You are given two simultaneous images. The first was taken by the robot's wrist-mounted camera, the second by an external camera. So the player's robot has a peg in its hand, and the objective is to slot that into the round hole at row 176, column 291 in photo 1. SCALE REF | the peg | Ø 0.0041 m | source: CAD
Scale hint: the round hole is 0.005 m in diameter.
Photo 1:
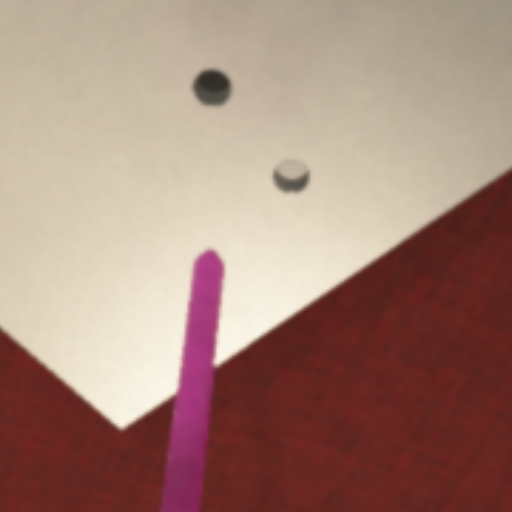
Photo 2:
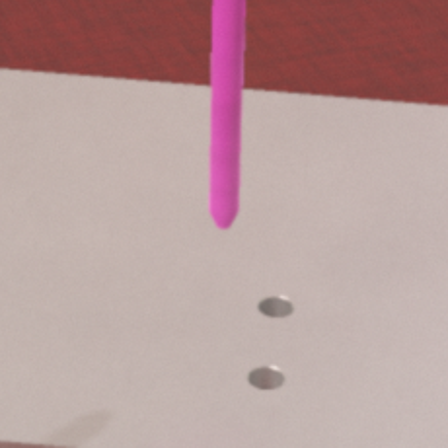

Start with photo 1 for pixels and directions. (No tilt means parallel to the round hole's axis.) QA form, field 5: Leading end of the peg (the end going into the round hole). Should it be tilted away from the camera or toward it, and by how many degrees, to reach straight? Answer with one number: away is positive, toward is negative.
2°
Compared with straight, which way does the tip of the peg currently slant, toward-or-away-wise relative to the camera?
Toward the camera
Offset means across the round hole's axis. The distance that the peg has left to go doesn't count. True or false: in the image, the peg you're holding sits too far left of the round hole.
True
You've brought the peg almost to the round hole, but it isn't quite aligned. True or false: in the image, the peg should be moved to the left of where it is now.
False
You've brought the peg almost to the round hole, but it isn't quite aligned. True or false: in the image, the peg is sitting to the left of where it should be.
True
